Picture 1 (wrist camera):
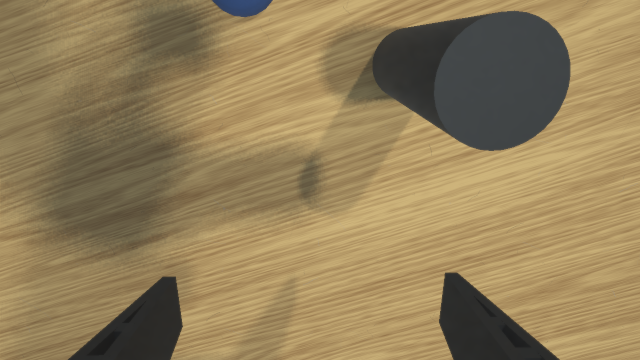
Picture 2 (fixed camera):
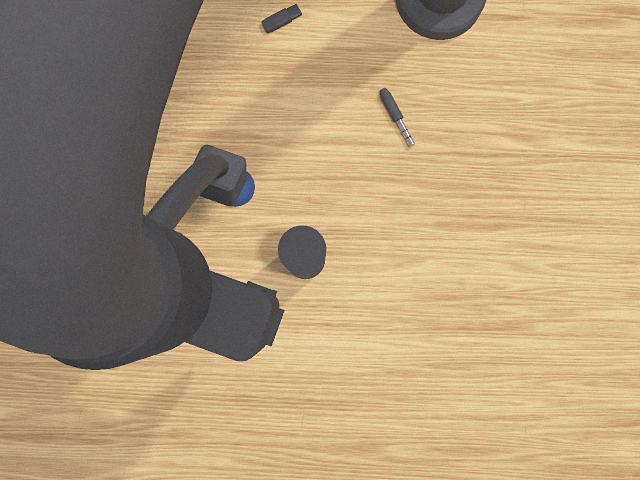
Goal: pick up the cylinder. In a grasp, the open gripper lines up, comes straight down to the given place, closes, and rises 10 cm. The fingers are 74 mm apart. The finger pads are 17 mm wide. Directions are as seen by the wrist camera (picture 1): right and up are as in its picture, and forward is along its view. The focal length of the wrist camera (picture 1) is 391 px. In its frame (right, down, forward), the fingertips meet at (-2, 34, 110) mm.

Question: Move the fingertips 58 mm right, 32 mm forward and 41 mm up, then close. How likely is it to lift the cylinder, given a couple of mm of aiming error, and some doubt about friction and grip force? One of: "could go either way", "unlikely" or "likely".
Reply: unlikely

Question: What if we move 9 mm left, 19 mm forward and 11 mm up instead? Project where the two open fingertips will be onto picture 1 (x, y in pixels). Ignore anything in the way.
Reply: (174, 250) and (398, 247)

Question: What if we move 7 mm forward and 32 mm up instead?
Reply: (187, 187) and (434, 185)
